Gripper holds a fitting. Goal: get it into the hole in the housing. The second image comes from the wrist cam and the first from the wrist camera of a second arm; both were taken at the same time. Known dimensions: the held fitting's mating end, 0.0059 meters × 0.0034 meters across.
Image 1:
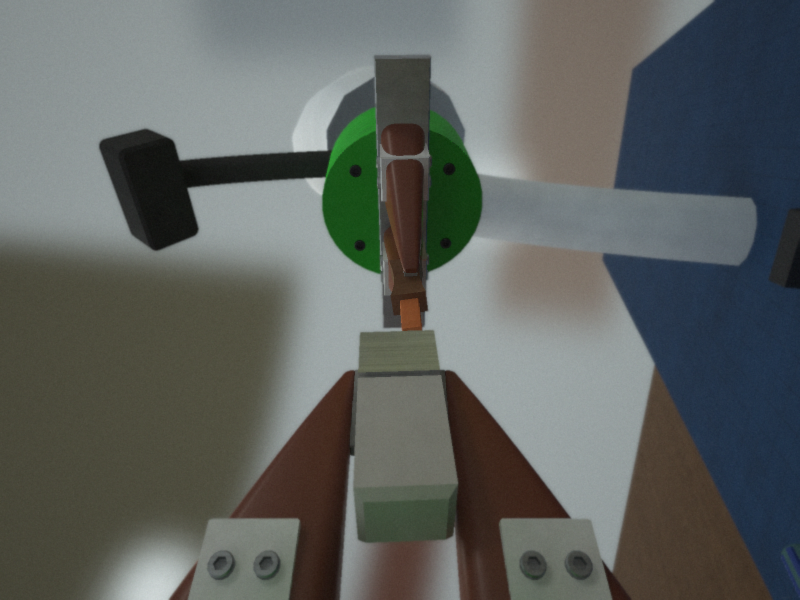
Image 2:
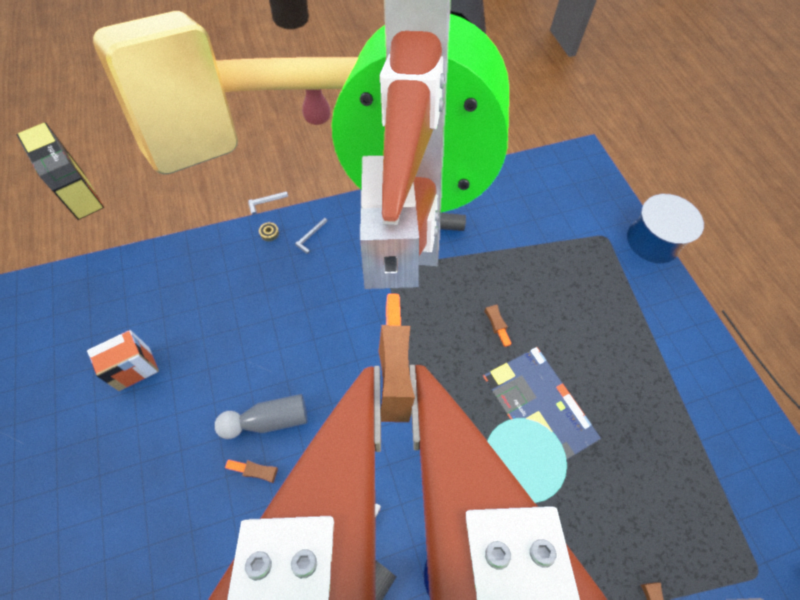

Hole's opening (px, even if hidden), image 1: (397, 355)
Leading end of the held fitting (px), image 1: (412, 332)
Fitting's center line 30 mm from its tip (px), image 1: (407, 277)
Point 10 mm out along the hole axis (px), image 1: (396, 333)
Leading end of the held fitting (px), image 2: (392, 300)
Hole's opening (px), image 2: (390, 264)
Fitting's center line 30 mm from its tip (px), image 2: (395, 387)
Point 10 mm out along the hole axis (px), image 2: (391, 288)
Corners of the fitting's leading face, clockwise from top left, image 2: (387, 293), (399, 294), (397, 308), (385, 307)
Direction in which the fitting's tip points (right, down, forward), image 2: [-0.04, -0.71, 0.70]
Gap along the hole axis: 10.6 mm
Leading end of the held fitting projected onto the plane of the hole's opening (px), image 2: (391, 276)
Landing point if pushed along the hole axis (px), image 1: (414, 355)
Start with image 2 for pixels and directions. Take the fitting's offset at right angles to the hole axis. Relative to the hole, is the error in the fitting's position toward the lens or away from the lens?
Away from the lens
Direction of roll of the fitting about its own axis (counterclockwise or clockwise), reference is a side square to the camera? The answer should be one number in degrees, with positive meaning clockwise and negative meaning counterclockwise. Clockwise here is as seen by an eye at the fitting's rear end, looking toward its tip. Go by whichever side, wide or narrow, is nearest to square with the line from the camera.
7
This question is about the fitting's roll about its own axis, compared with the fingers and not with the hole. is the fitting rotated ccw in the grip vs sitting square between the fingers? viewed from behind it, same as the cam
no
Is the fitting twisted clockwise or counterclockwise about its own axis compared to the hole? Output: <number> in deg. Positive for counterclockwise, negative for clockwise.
-7
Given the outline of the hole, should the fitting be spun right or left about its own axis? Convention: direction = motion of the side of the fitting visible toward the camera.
Left
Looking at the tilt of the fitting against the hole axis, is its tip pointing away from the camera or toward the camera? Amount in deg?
0 degrees
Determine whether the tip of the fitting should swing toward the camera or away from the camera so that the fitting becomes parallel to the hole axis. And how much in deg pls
0 degrees
